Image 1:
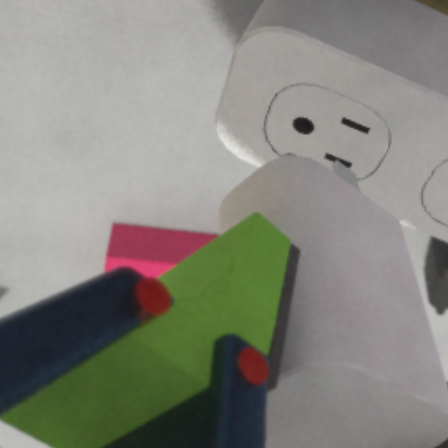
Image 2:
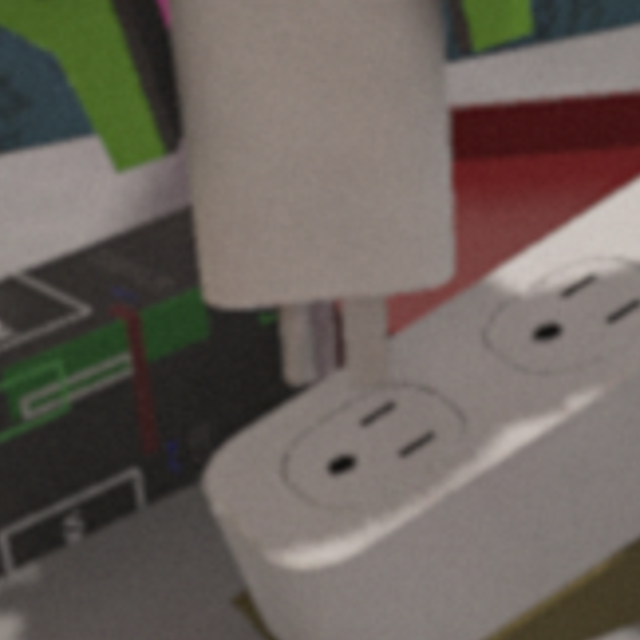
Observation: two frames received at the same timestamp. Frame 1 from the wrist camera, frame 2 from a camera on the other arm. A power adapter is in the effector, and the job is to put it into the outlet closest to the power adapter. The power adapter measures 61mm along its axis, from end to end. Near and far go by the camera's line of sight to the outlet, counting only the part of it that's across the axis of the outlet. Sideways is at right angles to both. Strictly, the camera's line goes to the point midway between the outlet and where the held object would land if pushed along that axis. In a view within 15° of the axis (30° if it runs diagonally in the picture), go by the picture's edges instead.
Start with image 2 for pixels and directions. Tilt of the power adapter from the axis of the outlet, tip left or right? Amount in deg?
left, 15°
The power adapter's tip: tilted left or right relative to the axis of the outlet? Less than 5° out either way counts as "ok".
left
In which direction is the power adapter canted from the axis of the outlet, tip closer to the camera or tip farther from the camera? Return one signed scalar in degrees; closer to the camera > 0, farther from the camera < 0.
15
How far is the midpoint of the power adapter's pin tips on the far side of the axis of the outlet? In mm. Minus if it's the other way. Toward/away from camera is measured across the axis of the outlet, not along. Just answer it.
0.4
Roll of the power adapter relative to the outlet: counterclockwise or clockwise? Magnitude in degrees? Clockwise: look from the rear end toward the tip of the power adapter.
clockwise, 29°
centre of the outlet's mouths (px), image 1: (326, 135)
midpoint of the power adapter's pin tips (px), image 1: (307, 173)
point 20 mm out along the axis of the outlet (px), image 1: (304, 194)
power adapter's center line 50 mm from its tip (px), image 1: (339, 367)
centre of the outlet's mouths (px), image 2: (371, 445)
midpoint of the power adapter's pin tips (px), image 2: (337, 377)
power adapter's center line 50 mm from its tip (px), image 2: (308, 39)
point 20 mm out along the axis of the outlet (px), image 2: (335, 347)
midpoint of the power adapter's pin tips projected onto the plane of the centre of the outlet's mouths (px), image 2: (363, 447)
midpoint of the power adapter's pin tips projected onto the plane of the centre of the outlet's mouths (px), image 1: (322, 131)
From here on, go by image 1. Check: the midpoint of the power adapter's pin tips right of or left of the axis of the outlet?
left
